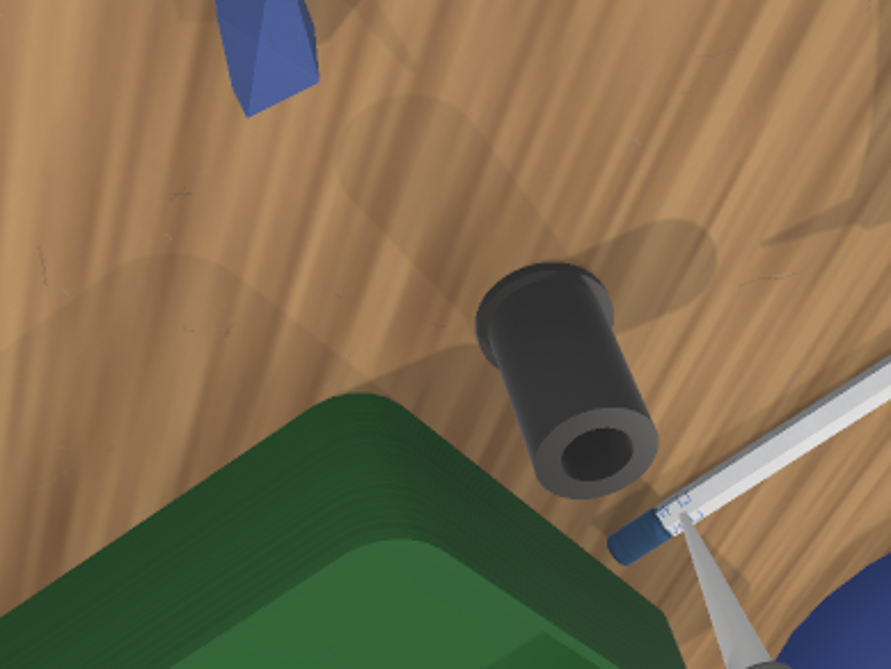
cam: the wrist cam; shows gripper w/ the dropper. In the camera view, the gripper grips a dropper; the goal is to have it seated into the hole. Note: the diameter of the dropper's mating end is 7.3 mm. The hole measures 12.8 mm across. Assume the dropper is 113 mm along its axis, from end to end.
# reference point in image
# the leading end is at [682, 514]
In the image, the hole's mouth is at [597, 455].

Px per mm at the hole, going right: 5.9
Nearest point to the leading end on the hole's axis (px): [624, 523]
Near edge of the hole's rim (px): [587, 431]
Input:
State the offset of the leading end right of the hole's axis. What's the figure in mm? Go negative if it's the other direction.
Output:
9.4
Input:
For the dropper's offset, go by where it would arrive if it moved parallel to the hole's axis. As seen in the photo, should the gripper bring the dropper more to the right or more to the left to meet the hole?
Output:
It should bring it more to the left.
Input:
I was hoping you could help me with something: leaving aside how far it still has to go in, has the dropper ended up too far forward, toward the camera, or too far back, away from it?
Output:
back
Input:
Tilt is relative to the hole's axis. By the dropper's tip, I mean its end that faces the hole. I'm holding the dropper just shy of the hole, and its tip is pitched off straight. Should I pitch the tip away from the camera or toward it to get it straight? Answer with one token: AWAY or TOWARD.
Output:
AWAY
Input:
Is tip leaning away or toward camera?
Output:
toward
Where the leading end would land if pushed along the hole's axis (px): [653, 447]
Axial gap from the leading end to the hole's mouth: 15.9 mm
